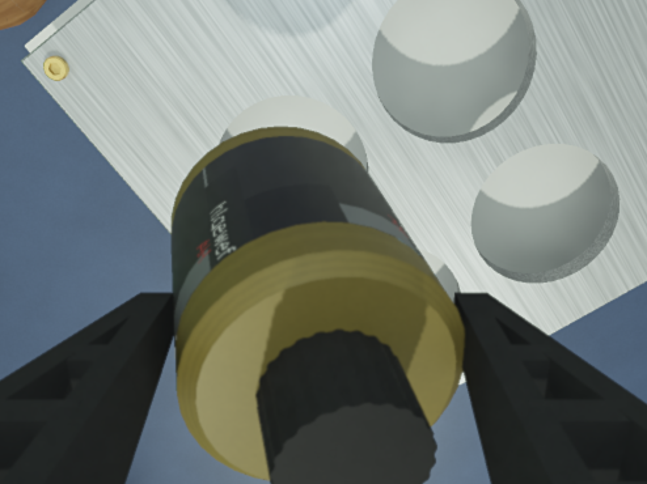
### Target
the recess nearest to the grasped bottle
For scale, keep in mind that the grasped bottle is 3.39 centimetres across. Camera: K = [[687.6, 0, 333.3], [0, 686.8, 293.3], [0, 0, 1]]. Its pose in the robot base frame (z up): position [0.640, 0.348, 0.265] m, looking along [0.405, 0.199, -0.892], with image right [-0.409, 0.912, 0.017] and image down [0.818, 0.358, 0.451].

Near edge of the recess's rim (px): (302, 96)
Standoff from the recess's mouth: 48 mm
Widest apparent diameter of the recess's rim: 154 px
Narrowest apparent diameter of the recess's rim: 148 px
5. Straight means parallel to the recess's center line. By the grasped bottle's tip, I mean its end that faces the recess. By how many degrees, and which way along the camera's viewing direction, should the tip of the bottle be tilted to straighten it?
4° away from the camera
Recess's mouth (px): (291, 173)
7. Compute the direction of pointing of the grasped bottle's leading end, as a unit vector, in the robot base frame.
[-0.01, -0.22, -0.98]
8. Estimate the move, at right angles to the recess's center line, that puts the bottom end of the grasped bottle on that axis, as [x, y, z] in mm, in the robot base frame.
[5.4, 3.1, 0.0]
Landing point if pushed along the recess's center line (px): (288, 147)
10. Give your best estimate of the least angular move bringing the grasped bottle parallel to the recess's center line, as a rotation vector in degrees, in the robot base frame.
[13, -1, 0]
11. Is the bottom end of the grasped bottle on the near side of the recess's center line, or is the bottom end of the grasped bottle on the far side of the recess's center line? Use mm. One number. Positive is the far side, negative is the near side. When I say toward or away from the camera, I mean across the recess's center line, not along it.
-6
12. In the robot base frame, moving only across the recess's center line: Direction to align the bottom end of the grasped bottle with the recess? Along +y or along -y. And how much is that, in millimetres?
3 mm +y
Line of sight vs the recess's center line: 17°
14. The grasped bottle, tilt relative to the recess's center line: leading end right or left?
Left
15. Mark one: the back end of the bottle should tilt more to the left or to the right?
left
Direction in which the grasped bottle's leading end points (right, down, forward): [-0.21, -0.53, 0.82]
